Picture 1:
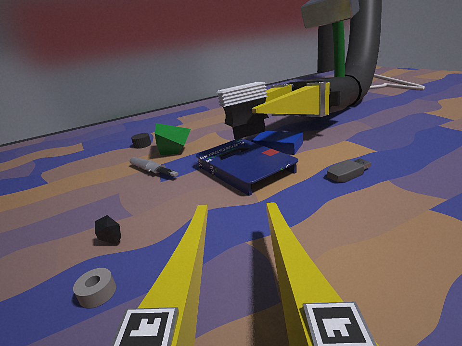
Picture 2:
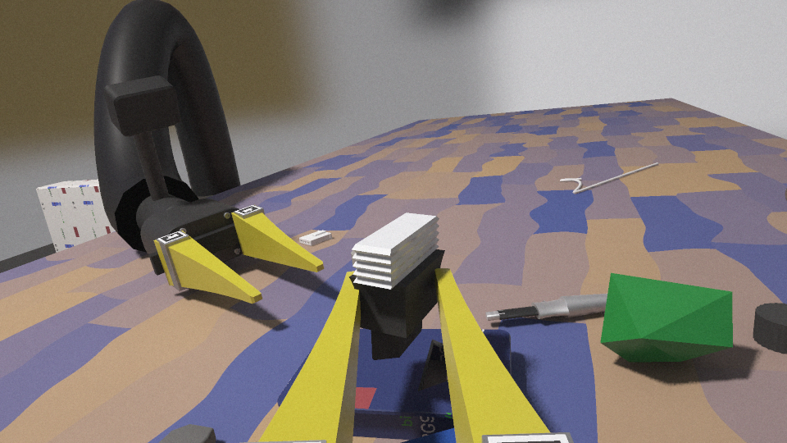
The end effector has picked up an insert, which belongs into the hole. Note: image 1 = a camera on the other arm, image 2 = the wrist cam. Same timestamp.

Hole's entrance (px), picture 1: x=233, y=152
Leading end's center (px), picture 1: x=248, y=134
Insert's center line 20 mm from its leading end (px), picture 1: x=245, y=114
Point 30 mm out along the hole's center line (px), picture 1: x=229, y=123
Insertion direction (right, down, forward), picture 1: [0.11, 0.88, 0.45]
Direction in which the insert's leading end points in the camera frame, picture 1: [0.17, 0.91, 0.38]
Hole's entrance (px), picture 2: x=438, y=363
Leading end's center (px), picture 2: x=401, y=341
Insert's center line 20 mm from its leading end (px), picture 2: x=400, y=294
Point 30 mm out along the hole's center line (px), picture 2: x=432, y=297
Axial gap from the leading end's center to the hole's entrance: 1.7 cm
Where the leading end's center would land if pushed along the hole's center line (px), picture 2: x=406, y=380
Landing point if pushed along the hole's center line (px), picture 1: x=250, y=151
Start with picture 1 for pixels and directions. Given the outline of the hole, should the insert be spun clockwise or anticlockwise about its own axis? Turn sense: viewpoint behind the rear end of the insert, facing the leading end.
Anticlockwise
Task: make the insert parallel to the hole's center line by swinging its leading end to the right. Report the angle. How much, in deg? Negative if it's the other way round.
-3
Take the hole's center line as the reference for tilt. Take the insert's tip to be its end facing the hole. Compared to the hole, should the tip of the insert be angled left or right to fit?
Left.
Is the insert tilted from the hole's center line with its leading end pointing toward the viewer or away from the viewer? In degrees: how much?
4° toward
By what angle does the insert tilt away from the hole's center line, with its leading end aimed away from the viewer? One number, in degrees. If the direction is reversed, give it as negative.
-4
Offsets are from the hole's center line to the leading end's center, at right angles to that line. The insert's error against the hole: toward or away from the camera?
Toward
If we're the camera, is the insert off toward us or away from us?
toward us
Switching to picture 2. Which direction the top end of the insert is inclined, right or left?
It is inclined to the right.
